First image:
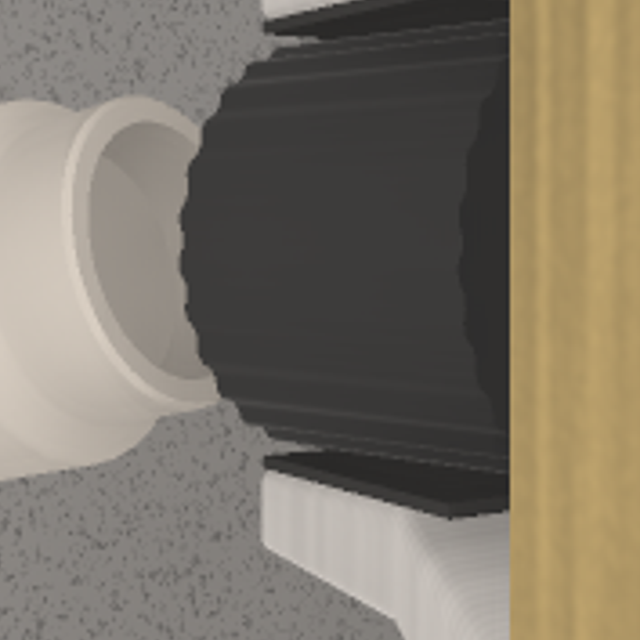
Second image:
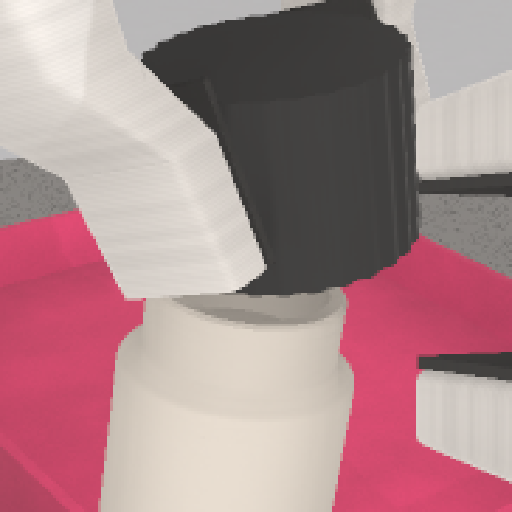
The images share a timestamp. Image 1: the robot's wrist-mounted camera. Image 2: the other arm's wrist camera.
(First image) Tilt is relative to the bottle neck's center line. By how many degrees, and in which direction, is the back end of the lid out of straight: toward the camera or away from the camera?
10°, toward the camera
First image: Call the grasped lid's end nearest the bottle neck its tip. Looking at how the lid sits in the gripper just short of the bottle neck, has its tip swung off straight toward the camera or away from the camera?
Its tip has swung 10° away from the camera.
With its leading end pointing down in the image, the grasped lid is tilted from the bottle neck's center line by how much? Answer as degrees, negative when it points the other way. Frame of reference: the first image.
-12
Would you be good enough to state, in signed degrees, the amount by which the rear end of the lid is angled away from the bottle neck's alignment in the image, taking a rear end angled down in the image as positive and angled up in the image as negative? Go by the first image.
+12°
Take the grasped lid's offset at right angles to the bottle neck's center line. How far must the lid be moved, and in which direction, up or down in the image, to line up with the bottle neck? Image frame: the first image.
3 mm up
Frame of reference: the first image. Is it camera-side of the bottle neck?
No.
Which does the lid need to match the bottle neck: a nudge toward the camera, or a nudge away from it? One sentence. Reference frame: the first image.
It needs a nudge toward the camera.
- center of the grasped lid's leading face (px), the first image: (317, 243)
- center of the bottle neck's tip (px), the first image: (175, 248)
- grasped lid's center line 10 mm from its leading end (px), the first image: (414, 244)
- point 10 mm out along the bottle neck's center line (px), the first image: (271, 222)
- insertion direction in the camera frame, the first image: [-0.80, 0.22, 0.56]
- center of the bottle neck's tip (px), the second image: (249, 284)
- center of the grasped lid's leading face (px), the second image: (291, 233)
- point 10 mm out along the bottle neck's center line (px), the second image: (259, 217)
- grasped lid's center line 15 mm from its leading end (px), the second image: (280, 128)
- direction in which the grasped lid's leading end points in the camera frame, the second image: [0.07, 0.88, 0.46]
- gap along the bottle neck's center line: 10 mm
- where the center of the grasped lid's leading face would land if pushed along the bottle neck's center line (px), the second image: (280, 303)
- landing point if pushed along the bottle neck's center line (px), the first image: (221, 268)
